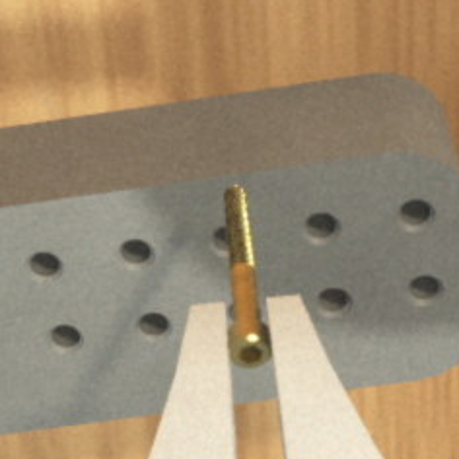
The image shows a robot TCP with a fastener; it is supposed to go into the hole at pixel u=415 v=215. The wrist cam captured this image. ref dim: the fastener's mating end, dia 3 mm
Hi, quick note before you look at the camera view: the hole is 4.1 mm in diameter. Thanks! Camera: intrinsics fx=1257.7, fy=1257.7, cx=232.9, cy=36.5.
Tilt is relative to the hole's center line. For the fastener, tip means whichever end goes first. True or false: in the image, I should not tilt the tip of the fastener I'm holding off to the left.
True
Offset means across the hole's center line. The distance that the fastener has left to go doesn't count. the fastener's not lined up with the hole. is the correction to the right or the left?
to the right
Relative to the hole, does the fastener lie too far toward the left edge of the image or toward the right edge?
It lies too far toward the left edge.
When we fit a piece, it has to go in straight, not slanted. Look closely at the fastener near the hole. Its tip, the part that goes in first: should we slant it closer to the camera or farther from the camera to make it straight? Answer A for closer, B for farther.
B
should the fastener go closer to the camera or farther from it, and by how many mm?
farther from the camera, 13.4 mm
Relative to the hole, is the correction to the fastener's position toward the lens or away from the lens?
Away from the lens
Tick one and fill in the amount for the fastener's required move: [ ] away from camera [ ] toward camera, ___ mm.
Away from camera, 13.4 mm
